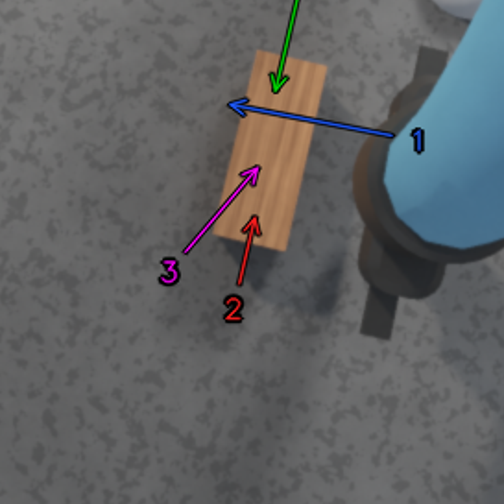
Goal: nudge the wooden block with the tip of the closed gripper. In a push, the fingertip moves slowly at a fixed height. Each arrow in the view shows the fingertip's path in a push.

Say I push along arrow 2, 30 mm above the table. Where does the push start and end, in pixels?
From [239, 284] to [254, 218]

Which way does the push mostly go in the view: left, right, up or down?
up

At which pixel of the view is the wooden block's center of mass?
[269, 152]

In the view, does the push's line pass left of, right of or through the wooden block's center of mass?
Through it

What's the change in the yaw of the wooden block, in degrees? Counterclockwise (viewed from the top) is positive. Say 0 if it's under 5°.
0
